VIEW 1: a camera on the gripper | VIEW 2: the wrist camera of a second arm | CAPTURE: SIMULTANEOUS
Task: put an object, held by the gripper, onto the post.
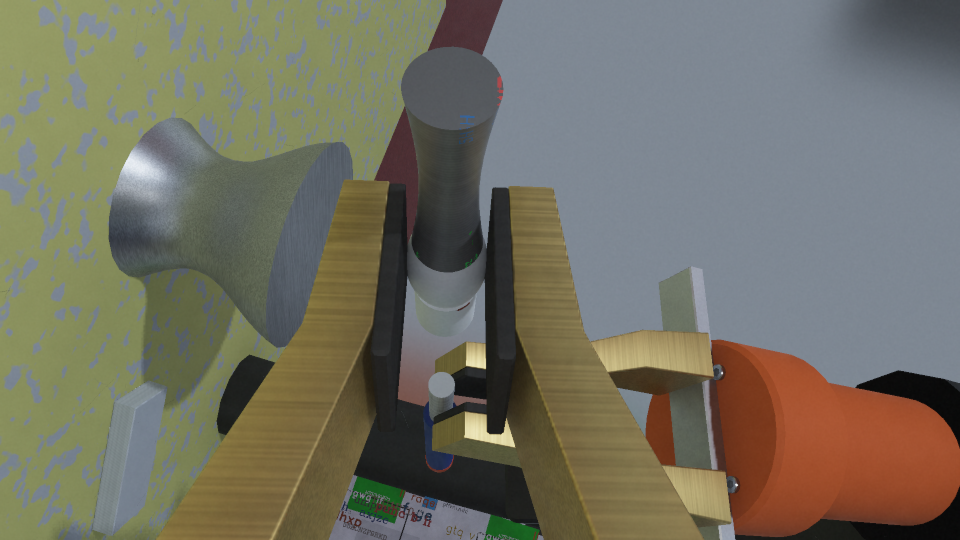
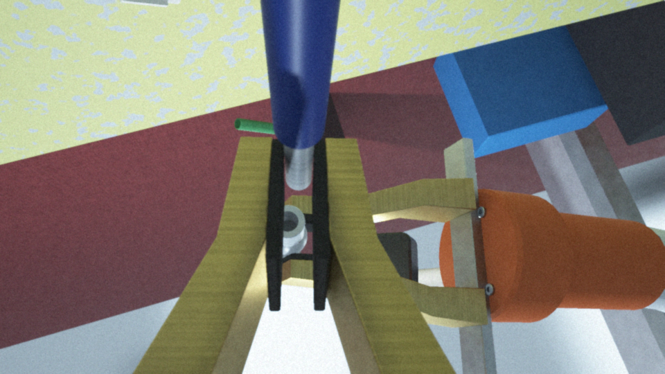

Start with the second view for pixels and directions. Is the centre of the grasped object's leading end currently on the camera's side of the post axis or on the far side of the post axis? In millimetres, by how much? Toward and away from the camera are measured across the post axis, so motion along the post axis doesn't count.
0.1 mm to the camera's side
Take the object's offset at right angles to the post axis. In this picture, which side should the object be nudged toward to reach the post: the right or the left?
It should be nudged toward the right.
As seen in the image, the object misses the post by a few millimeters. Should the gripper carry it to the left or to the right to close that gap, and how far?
To the right, 3.4 mm
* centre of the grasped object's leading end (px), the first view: (445, 309)
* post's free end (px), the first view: (441, 384)
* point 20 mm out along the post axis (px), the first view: (442, 361)
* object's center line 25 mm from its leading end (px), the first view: (446, 255)
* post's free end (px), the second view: (298, 177)
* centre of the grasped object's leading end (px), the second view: (287, 221)
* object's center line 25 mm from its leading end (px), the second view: (289, 237)
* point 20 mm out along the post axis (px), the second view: (298, 200)
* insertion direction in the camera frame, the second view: [0.07, -0.31, -0.95]
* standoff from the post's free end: 43.5 mm
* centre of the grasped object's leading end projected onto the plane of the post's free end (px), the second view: (285, 178)
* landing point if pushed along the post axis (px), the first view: (443, 371)
